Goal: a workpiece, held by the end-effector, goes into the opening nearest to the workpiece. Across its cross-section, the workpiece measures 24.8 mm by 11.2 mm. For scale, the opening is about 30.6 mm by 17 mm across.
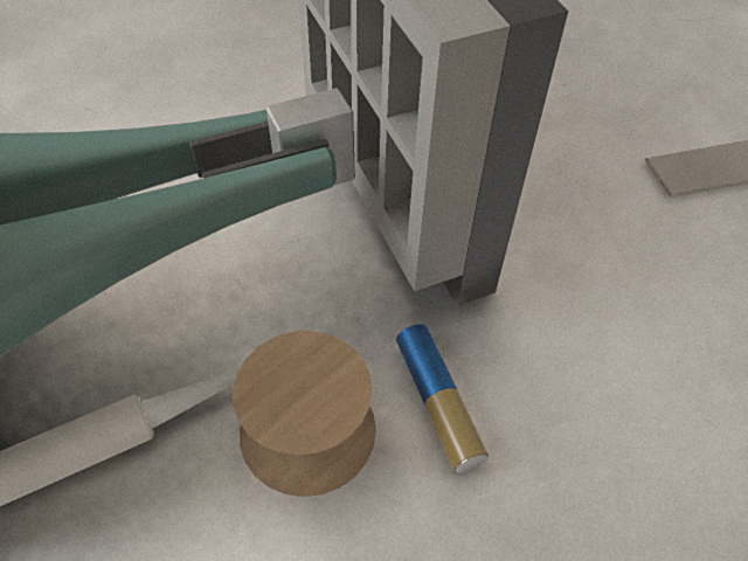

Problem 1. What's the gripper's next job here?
Twist the workpiece 2 degrees clockwise, as seen from its back end. Shift the workpiece 3.7 mm toward the bottom of the picture and 3.9 mm further from the camera. Then push it straight in.

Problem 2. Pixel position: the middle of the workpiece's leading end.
[347, 134]

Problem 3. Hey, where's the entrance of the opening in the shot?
[367, 142]

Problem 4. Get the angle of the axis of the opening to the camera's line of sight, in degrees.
73 degrees

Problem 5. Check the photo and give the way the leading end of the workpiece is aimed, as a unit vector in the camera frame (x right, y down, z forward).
[0.92, -0.31, 0.25]

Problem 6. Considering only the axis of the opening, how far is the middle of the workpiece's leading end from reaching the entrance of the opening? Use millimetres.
6.4 mm

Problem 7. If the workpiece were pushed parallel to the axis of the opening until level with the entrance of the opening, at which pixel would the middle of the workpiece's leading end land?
[368, 129]
